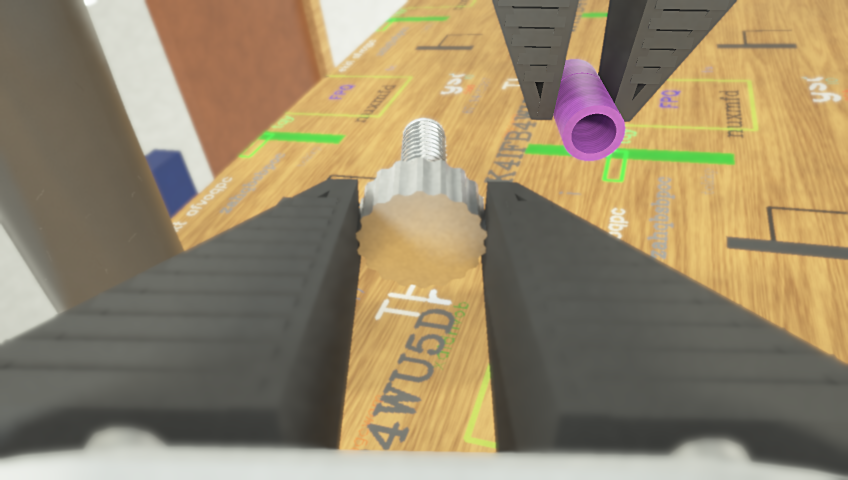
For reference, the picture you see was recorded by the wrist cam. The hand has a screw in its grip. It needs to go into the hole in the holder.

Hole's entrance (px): [593, 134]
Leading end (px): [424, 135]
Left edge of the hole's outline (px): [571, 139]
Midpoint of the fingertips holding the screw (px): [421, 219]
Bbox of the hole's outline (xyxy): [571, 113, 616, 153]
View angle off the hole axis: 31°
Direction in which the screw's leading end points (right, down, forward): [0.02, -0.67, 0.75]
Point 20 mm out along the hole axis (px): [619, 190]
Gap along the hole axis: 7 mm
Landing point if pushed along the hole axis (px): [424, 119]

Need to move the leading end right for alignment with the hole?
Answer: Yes

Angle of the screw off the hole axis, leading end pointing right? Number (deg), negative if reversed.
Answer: 2

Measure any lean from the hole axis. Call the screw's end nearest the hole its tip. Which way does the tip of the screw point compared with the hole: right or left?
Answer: Right

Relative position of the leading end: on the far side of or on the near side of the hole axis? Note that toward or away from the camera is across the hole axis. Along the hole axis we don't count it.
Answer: Near side

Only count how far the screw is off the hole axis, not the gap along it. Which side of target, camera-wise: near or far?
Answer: Near.

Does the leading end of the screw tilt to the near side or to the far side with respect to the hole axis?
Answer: Near side

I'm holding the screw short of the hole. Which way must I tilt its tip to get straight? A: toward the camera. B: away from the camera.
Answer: B
